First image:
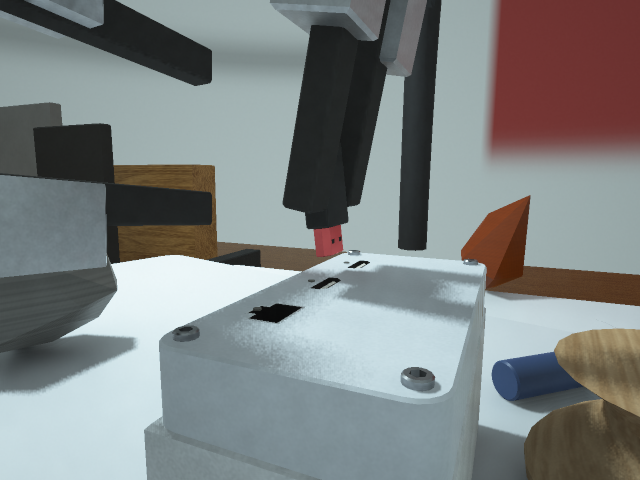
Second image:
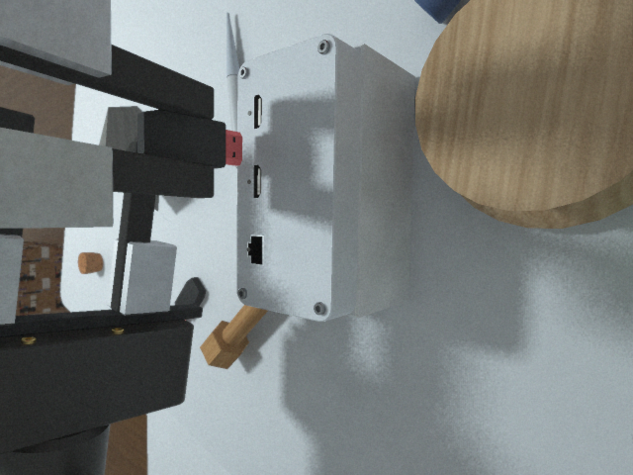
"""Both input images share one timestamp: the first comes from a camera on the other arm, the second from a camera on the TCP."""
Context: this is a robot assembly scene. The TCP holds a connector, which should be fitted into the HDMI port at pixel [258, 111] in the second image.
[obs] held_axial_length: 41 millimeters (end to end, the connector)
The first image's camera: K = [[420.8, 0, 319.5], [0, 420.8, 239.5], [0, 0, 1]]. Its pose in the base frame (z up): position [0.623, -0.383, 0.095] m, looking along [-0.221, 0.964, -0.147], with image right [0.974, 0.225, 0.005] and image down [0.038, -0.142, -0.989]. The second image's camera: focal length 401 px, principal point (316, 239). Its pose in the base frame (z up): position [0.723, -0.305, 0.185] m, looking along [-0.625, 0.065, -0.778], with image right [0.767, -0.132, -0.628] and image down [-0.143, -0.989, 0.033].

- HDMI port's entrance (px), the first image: (360, 264)
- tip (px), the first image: (331, 253)
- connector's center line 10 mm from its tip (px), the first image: (328, 222)
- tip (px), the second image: (239, 149)
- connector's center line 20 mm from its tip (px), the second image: (196, 142)
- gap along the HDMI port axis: 6.3 mm
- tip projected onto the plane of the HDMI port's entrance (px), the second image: (251, 151)
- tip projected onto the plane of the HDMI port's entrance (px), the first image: (331, 272)

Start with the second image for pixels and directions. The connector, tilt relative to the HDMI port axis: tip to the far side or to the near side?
near side

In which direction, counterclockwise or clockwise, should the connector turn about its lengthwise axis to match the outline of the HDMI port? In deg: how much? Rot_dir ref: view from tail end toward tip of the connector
0°

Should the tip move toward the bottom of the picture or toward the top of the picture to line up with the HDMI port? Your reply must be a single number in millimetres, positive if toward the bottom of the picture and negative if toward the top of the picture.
-17.0

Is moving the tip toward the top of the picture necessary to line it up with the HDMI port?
yes

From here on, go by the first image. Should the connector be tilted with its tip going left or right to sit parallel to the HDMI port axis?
left

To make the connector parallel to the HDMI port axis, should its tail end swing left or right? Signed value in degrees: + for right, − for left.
7
